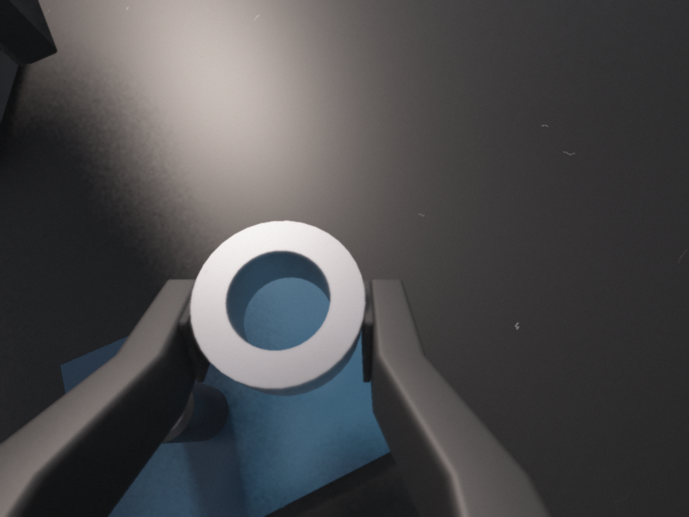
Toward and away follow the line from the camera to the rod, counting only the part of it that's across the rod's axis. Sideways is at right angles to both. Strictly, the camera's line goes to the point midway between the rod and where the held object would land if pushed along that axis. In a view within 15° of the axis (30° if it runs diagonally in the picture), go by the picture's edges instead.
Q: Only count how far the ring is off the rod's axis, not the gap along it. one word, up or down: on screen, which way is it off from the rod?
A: up
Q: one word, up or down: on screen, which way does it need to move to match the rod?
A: down
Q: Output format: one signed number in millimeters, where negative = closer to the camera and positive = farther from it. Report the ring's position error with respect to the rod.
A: -23.5
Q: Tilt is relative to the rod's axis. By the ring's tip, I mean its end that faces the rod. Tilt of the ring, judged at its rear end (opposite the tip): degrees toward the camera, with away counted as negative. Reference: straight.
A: 2°
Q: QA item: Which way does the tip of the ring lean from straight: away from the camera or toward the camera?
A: The tip leans 2° away from the camera.
